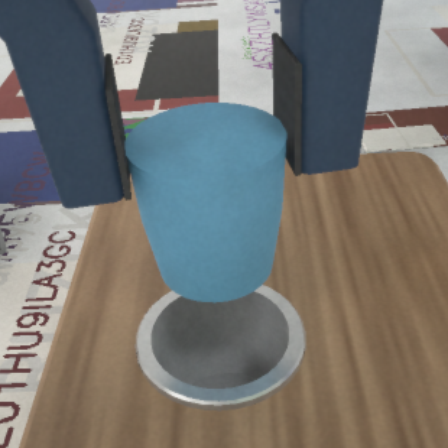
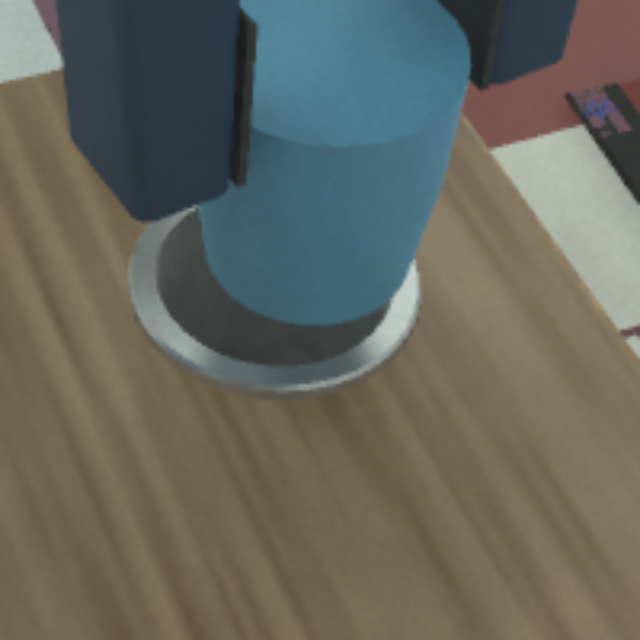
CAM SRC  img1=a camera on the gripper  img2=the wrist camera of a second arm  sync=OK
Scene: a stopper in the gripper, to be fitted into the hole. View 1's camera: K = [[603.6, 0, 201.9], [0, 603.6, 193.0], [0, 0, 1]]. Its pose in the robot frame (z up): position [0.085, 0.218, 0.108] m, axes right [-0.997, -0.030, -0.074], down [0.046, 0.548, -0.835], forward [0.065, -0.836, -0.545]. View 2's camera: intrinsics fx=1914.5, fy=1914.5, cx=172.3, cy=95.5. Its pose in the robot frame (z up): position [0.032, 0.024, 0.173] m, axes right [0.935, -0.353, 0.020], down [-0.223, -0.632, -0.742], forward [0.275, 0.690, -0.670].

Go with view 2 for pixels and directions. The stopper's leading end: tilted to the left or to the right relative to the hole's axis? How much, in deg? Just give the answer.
left, 0.3°
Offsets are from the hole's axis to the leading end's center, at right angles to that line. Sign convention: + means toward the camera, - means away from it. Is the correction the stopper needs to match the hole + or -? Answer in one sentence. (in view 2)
The correction is -.
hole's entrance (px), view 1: x=219, y=332
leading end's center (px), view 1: x=216, y=263
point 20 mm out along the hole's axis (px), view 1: x=212, y=241
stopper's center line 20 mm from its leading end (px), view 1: x=207, y=164
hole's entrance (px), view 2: x=274, y=273
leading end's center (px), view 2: x=307, y=247
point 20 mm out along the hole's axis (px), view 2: x=286, y=129
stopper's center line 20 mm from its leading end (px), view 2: x=324, y=91
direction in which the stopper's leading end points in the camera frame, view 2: [-0.03, 0.74, 0.67]
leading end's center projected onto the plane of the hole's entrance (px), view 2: x=300, y=319
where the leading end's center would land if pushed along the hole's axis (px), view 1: x=219, y=306
